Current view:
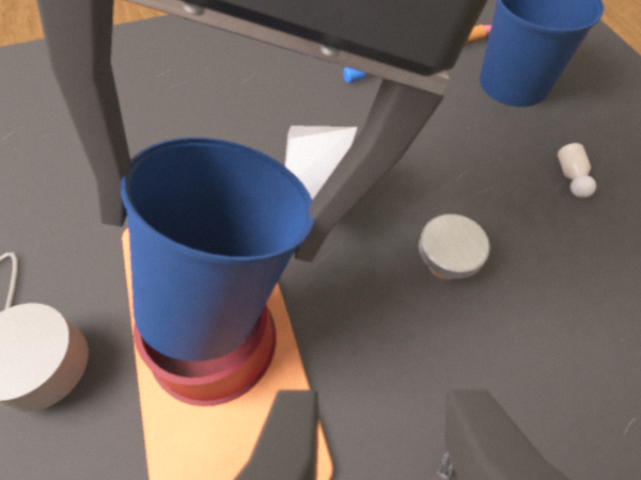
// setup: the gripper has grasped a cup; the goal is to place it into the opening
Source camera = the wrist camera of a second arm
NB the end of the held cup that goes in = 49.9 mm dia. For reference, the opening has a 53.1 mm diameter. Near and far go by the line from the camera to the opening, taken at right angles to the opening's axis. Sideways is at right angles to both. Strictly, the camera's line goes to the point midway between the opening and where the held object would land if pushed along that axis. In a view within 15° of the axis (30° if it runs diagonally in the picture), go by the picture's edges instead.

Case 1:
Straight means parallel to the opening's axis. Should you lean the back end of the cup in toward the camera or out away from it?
toward
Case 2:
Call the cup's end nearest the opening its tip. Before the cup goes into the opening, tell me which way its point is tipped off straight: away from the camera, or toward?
Toward
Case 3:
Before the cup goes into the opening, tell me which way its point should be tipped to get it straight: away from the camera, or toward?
Away
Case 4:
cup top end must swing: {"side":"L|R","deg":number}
{"side":"L","deg":24}
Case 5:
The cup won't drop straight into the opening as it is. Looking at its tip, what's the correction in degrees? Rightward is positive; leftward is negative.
+24°
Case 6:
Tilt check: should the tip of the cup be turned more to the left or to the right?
right
